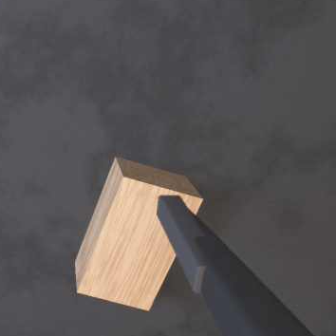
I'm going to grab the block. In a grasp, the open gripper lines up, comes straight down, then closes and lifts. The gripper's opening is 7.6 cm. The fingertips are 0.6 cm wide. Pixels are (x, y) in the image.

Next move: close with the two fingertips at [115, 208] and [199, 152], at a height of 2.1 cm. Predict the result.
A finger hits the block on the way in.
